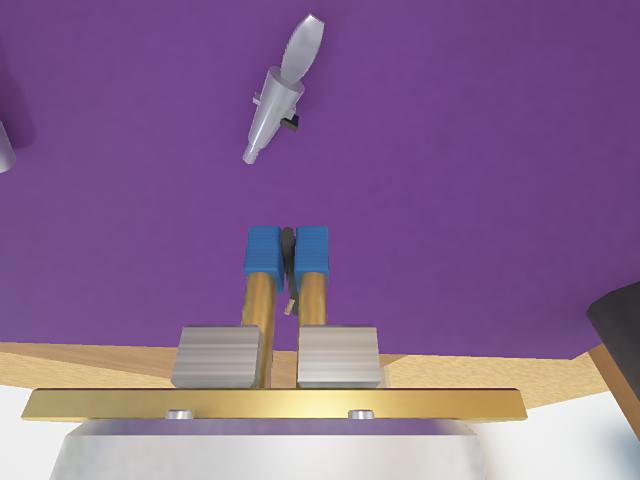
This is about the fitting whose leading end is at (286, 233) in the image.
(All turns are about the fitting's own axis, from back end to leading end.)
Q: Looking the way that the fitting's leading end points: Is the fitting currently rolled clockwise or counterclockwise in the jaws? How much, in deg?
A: 20° counterclockwise

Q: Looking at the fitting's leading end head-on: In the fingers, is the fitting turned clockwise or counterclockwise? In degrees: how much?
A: 20° clockwise

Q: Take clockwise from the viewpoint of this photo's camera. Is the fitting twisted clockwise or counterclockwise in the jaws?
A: clockwise
